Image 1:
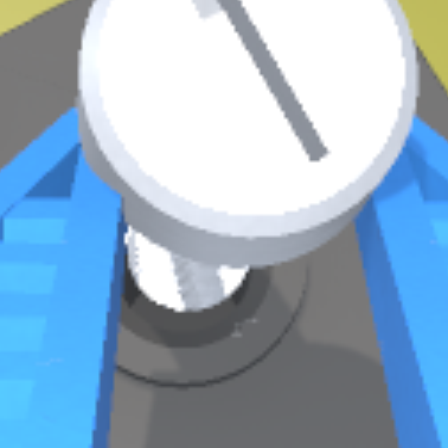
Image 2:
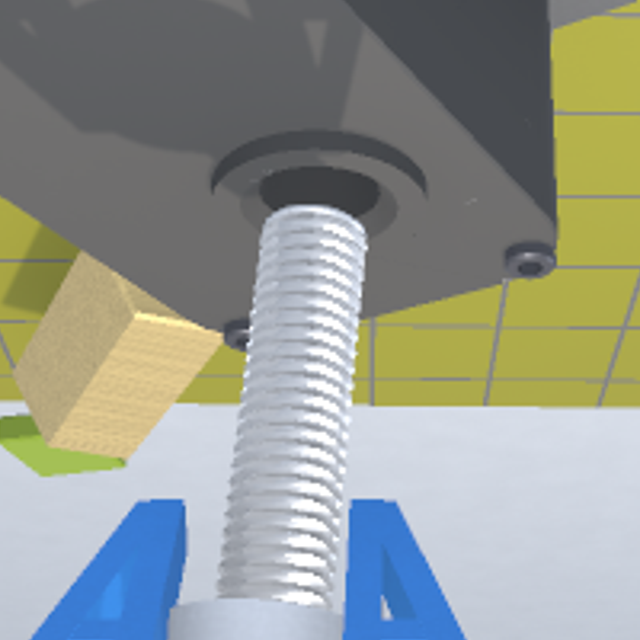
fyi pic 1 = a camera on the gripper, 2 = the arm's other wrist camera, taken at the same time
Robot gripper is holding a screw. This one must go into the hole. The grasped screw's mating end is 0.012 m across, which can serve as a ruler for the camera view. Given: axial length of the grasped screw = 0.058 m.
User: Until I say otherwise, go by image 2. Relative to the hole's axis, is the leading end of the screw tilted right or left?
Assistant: Right

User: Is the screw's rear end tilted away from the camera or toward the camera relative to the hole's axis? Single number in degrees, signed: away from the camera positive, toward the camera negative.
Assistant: -3

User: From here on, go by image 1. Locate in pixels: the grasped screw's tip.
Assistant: x=187, y=251

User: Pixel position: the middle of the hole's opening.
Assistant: x=183, y=258

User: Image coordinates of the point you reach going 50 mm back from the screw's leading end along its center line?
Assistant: x=239, y=100

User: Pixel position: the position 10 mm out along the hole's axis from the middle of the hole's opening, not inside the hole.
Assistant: x=183, y=230

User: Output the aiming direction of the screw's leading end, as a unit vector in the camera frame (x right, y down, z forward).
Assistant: [-0.09, 0.34, 0.94]

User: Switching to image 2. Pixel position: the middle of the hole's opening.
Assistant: x=319, y=208

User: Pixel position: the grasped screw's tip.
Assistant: x=315, y=231

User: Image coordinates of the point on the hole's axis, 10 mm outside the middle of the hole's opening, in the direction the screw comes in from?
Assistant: x=317, y=288

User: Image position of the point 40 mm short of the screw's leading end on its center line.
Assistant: x=277, y=568

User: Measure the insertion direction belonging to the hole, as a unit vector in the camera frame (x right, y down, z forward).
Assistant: [0.00, -0.92, 0.38]

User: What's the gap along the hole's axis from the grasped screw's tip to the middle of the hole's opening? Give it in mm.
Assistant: 3.0 mm

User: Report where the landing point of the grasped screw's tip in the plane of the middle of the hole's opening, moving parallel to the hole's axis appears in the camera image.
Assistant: x=315, y=207

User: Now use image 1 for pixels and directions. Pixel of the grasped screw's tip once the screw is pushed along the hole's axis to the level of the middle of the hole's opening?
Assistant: x=187, y=259

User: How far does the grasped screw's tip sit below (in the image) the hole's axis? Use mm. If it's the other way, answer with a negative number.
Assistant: +0.1
